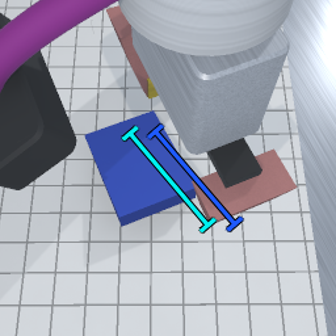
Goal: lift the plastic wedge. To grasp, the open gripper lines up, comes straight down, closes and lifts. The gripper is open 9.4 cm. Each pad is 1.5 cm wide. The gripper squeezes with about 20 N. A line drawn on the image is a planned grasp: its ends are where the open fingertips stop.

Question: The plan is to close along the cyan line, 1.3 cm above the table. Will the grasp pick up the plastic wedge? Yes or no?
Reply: No
